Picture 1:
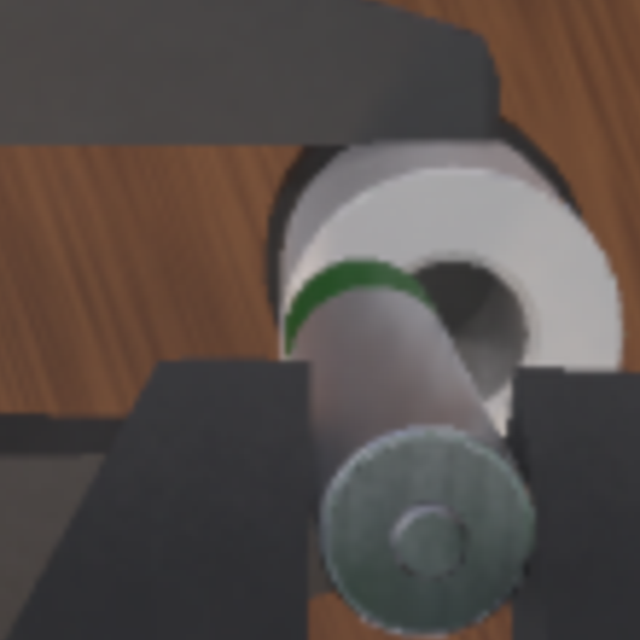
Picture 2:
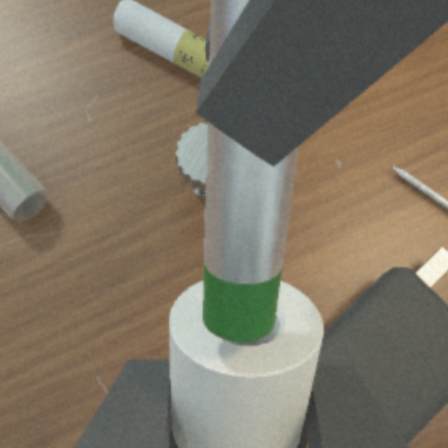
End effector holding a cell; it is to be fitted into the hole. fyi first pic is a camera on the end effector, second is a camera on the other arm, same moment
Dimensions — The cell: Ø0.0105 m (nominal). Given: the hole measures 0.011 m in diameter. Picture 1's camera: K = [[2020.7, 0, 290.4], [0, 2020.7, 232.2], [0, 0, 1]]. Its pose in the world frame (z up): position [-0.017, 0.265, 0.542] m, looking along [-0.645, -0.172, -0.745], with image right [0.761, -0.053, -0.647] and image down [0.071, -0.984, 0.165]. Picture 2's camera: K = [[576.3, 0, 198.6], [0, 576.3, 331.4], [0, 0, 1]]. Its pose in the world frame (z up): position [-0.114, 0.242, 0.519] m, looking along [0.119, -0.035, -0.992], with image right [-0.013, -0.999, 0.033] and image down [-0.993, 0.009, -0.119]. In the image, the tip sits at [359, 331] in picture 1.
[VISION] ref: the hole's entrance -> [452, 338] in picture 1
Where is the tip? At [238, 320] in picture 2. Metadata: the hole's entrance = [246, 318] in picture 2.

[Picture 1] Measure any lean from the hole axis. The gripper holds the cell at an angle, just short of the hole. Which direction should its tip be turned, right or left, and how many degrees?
Right, 2 degrees

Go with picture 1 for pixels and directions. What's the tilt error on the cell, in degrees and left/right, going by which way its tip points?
2° left

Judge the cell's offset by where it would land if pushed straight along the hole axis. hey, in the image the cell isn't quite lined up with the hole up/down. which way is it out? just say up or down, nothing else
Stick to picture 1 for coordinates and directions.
up

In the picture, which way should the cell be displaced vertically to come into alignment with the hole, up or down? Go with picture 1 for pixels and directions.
Down

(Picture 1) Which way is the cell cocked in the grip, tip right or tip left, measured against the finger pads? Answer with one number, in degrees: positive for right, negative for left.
-2
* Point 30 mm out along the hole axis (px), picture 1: [494, 455]
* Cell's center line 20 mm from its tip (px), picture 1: [384, 406]
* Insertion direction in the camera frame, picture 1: [0.00, -0.17, 0.99]
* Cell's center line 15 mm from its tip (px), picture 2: [245, 229]
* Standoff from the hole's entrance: 6 mm
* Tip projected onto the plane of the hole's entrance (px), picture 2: [236, 348]
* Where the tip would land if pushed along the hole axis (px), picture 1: [357, 314]
